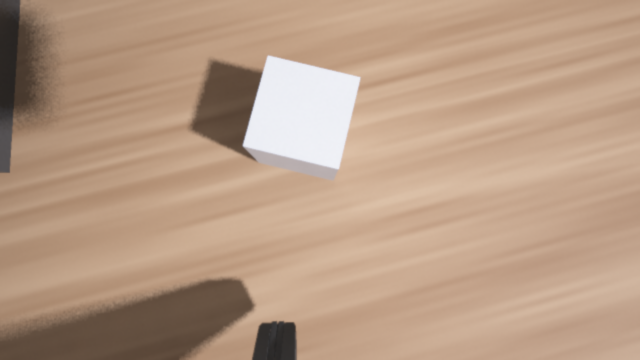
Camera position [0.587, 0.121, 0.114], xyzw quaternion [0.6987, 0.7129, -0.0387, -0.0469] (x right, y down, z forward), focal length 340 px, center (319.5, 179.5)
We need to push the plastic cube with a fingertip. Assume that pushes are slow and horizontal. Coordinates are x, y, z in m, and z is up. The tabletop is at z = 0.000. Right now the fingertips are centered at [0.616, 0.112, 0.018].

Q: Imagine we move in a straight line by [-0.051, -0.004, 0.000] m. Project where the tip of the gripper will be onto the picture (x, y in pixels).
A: [269, 145]

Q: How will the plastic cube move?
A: It slides, and turns clockwise by about 15° (seen from above).
